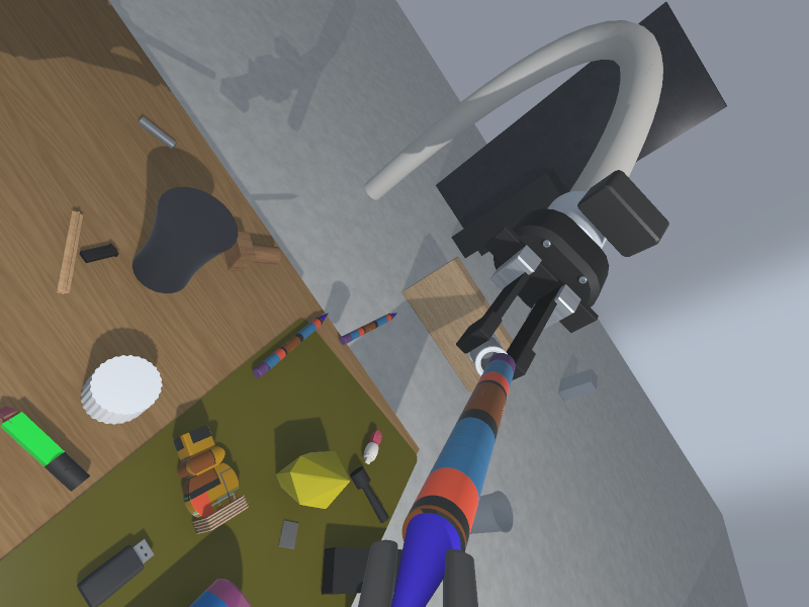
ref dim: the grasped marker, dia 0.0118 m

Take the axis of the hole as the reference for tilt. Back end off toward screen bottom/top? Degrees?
Toward screen bottom, 2°
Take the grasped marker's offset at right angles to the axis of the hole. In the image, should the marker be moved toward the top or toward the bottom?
Bottom
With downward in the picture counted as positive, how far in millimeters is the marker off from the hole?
-6.0 mm
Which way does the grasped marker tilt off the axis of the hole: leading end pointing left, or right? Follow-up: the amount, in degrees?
15° right
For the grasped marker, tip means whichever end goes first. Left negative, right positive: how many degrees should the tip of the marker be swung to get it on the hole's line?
-15°
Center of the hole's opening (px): [492, 363]
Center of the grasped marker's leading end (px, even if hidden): [502, 364]
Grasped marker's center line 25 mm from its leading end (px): [495, 381]
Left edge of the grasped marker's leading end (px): [491, 364]
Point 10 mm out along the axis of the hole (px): [495, 368]
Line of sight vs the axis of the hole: 15°
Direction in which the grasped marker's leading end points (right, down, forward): [0.34, -0.12, 0.93]
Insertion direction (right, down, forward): [0.09, -0.09, 0.99]
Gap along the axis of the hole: 27.6 mm
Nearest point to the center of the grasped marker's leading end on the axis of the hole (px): [501, 377]
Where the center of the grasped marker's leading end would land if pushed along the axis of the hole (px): [493, 352]
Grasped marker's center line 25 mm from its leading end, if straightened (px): [512, 379]
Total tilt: 15°
